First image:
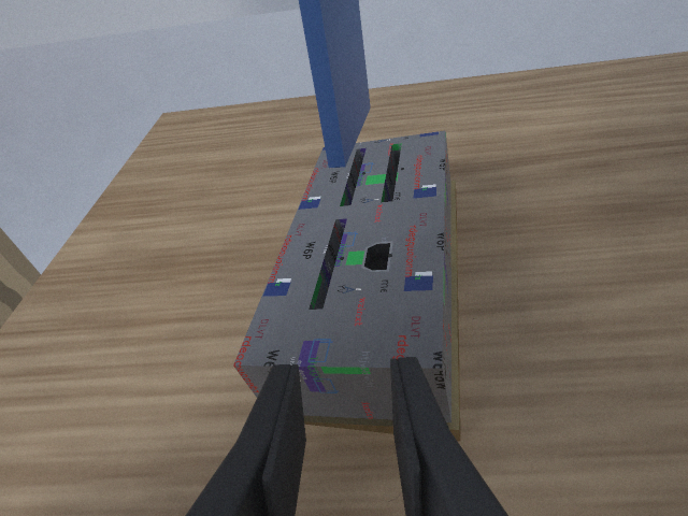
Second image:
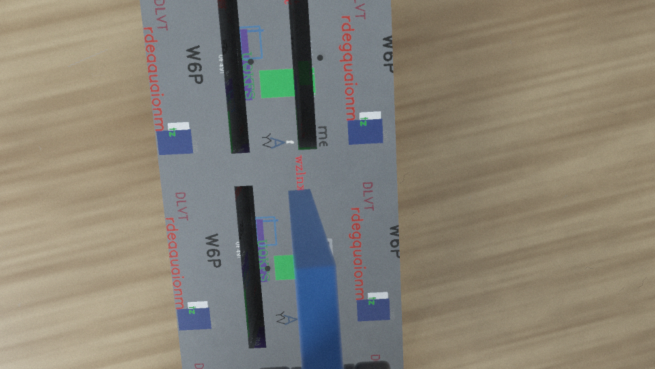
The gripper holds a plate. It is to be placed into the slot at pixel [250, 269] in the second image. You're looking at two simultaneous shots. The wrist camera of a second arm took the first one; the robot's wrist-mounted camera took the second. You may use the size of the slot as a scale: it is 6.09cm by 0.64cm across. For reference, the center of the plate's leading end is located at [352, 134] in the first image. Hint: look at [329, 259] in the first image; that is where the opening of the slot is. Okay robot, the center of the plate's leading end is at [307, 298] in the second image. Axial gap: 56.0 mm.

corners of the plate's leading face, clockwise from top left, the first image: [357, 109], [370, 108], [345, 167], [328, 168]
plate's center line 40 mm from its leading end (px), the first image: [336, 20]
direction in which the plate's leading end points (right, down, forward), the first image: [0.14, 0.81, 0.58]
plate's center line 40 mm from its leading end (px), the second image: [314, 349]
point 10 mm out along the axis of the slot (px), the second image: [247, 279]
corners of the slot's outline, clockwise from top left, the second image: [234, 186], [252, 185], [266, 347], [248, 348]
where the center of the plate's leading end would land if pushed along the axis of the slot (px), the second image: [312, 236]
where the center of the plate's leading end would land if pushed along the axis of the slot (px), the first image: [379, 240]
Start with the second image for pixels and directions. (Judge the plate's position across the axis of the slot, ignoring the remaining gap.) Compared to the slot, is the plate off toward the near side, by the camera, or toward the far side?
Toward the near side, 16.6 mm.
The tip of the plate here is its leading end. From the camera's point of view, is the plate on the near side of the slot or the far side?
The near side.
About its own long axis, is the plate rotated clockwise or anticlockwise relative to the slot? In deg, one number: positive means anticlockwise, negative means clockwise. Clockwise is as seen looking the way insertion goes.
1
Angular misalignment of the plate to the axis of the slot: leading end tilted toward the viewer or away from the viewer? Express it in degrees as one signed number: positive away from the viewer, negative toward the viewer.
8
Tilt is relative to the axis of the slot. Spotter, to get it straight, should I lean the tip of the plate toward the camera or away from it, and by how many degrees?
Toward the camera, 8°
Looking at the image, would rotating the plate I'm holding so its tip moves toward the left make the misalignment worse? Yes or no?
Yes
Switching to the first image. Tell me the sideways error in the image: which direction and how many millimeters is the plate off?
Right, 25.1 mm
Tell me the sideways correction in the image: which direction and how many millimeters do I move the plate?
Left, 25.1 mm
